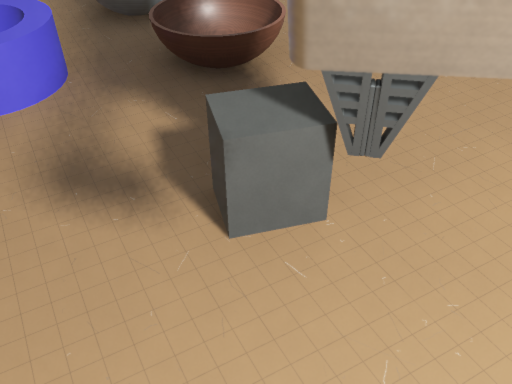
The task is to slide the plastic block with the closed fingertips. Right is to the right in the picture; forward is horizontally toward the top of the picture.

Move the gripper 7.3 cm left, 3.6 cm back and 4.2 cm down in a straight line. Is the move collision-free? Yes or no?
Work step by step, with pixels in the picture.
Path of the gripper's tip: [364, 152] to [201, 276]
Height above the table: 4.8 cm to 0.5 cm
Nothing is in the way.
Answer: Yes
